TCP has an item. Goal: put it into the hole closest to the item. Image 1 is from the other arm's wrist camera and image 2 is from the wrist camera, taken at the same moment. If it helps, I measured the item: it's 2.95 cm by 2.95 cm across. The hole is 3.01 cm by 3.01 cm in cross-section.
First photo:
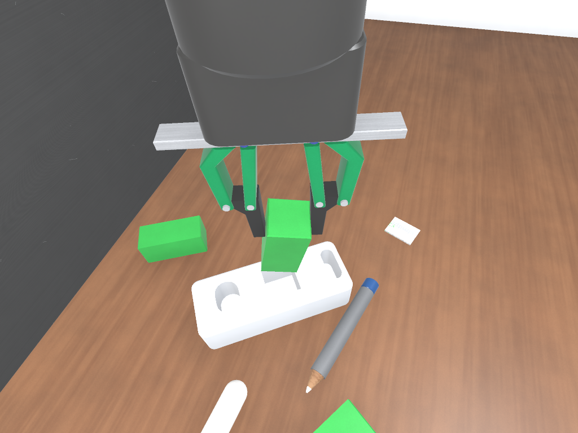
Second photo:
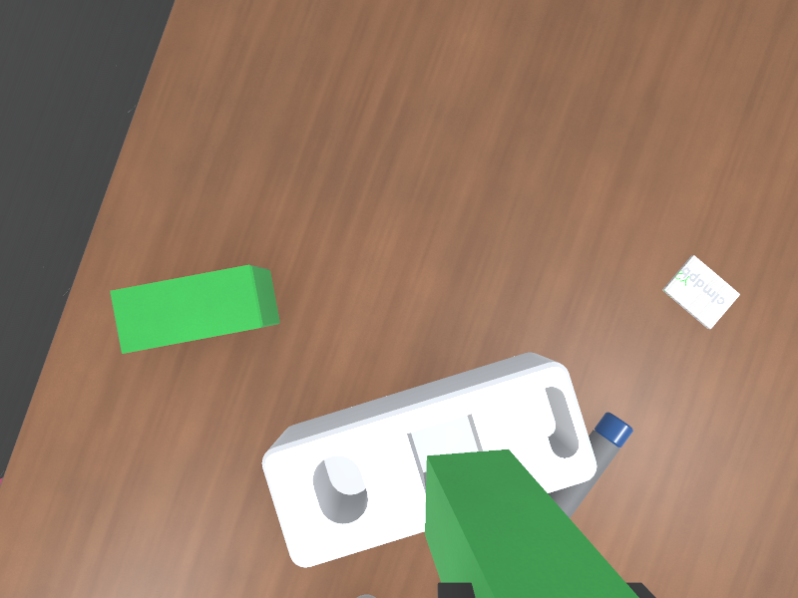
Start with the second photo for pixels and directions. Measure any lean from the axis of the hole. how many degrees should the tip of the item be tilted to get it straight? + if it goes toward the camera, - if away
-11°
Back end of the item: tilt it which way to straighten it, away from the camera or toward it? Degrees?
Toward the camera, 11°
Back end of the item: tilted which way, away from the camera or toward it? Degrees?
Away from the camera, 11°
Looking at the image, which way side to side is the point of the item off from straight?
Left
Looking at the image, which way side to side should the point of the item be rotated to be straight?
Right
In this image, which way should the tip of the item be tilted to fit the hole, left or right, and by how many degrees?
Right, 7 degrees
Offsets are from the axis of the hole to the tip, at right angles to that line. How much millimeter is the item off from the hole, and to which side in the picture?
2.0 mm to the right
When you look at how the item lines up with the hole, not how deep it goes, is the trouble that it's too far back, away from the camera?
No
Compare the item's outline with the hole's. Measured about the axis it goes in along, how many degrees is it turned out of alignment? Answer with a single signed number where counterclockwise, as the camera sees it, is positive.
-17 degrees
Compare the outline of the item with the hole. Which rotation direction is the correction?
Counterclockwise
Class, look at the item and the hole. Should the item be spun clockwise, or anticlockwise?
anticlockwise
